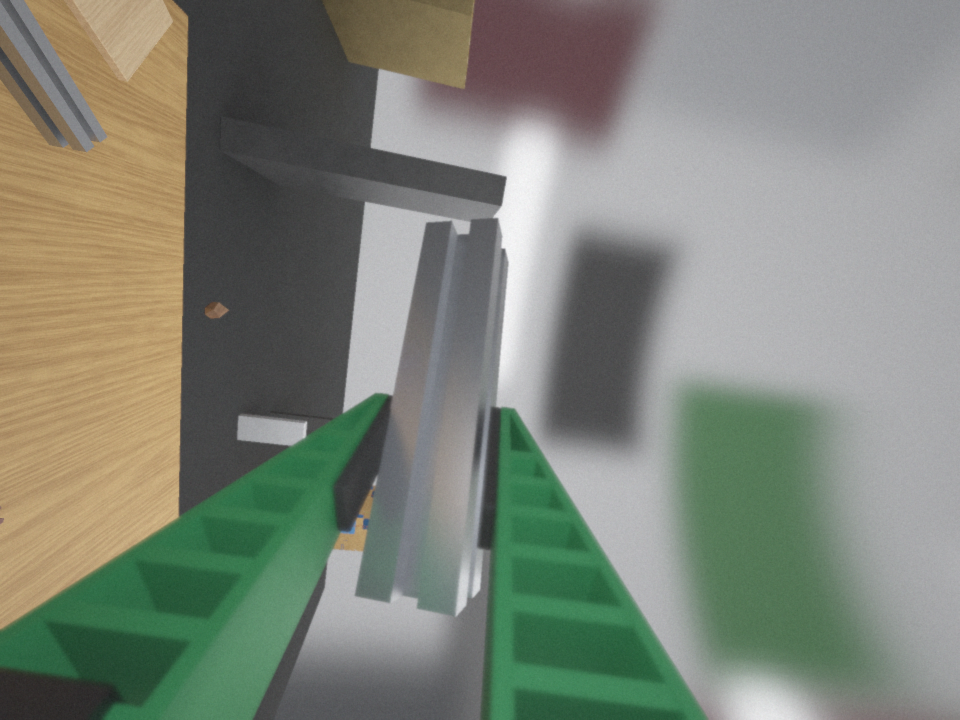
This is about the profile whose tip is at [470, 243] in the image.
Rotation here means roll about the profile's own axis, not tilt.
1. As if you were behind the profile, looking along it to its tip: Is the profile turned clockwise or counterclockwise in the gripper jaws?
counterclockwise
